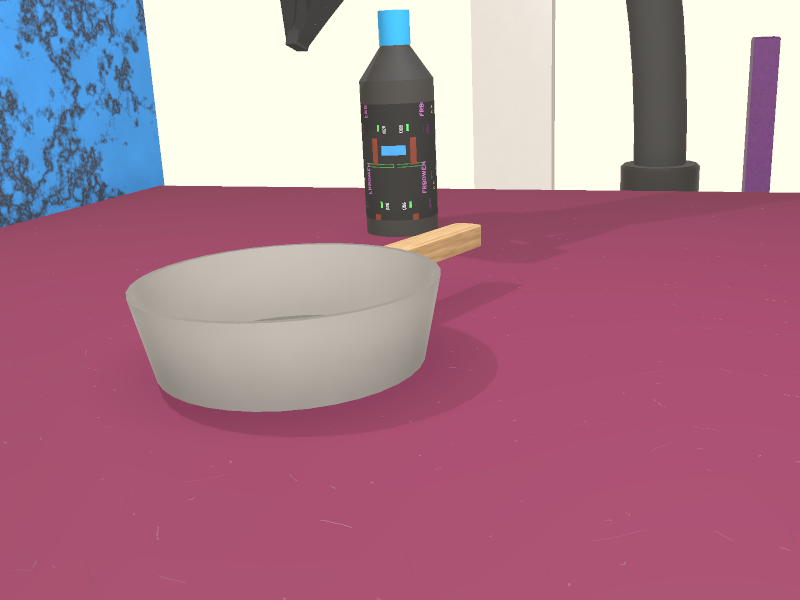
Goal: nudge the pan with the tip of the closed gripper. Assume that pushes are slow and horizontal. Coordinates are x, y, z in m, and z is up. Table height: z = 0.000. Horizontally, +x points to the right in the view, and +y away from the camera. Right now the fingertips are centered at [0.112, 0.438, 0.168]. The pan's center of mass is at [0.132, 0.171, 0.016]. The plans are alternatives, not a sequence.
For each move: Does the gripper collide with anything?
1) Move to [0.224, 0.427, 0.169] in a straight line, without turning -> No
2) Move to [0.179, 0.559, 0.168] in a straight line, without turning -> Yes
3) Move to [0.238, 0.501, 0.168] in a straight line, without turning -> Yes
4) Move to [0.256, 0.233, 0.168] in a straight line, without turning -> No
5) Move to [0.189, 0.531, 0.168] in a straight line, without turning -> Yes
